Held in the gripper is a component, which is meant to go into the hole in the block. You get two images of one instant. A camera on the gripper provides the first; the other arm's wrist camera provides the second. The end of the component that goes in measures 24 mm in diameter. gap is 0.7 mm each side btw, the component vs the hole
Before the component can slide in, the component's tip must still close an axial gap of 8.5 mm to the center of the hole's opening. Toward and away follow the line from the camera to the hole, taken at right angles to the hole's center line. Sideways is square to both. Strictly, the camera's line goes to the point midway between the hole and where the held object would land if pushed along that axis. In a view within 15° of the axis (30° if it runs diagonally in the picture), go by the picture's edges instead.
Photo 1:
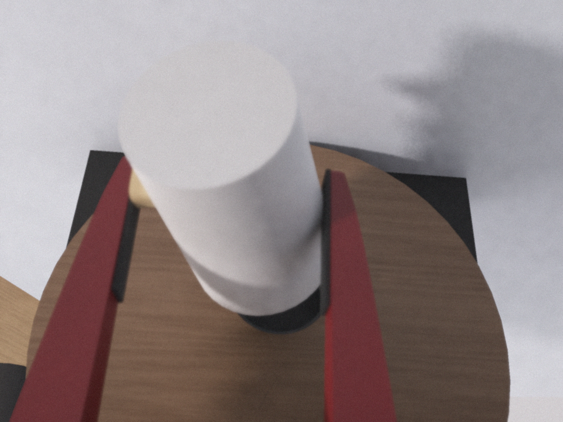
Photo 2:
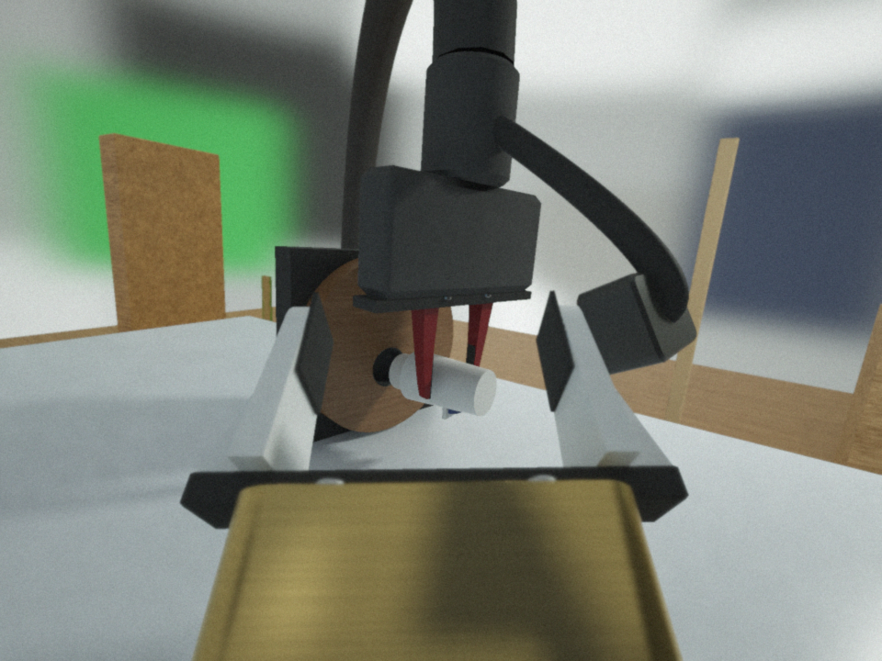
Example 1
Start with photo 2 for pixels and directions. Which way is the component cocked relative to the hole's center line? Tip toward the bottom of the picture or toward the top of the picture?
down
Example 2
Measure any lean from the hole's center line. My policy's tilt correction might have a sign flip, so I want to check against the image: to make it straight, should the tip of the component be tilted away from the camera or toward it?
The tip should be tilted away from the camera.
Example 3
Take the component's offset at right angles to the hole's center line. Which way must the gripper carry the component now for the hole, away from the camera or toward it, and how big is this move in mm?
Toward the camera, 3 mm.
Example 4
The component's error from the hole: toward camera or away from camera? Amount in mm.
Away from camera, 3 mm.
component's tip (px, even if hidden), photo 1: (270, 267)
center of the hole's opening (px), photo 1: (279, 283)
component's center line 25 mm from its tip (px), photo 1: (252, 224)
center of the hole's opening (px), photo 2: (389, 366)
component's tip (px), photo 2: (400, 370)
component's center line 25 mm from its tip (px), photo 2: (430, 378)
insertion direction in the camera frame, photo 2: [-0.69, -0.20, 0.69]
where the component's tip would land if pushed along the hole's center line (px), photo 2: (392, 367)
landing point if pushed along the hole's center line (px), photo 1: (268, 280)
